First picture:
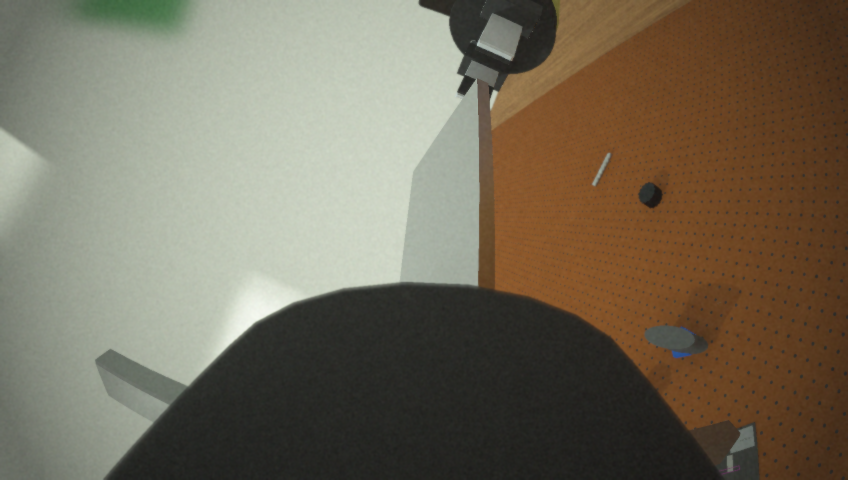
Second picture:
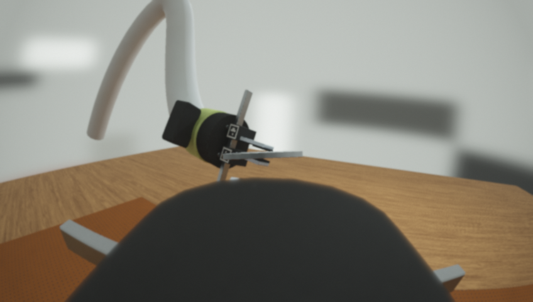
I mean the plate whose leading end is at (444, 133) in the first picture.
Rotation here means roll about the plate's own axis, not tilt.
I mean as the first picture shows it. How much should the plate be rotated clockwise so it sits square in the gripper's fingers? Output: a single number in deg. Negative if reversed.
-20

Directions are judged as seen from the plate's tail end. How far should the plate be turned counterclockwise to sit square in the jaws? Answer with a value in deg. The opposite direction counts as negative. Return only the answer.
+20

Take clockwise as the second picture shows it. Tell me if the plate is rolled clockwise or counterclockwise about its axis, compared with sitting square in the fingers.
Counterclockwise
